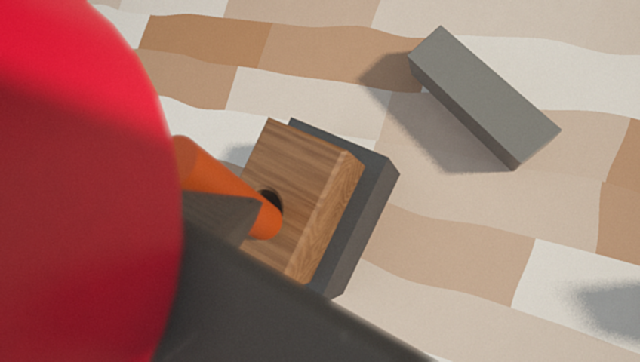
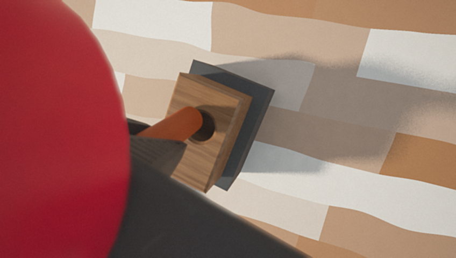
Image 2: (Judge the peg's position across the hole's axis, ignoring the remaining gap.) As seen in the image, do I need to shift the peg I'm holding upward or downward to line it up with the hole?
downward
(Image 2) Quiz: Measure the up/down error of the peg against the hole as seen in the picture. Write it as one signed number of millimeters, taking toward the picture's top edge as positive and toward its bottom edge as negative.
+5.8 mm
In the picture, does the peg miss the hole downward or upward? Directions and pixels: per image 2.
It misses upward in the picture.
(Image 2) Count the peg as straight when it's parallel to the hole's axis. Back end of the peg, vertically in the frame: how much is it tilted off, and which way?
10.3°, down
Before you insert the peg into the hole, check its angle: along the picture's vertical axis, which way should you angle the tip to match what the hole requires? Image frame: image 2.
Down
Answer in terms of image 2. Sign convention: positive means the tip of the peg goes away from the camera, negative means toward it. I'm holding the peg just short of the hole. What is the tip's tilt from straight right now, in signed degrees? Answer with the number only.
-7.6
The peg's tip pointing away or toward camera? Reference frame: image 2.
toward
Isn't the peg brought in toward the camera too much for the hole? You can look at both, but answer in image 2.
No
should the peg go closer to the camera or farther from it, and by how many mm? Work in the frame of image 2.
closer to the camera, 2.2 mm
